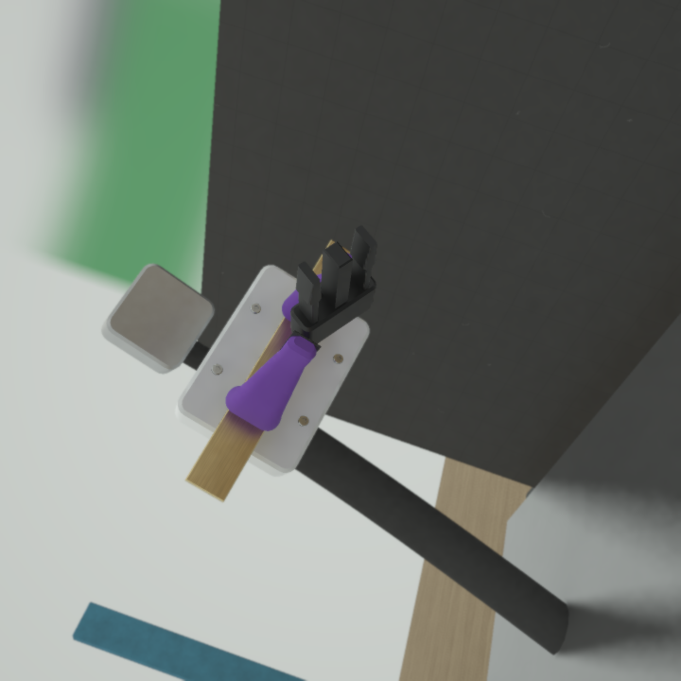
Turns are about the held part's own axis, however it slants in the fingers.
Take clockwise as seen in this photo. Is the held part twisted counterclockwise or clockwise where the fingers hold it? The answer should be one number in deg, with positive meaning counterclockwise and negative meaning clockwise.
-26
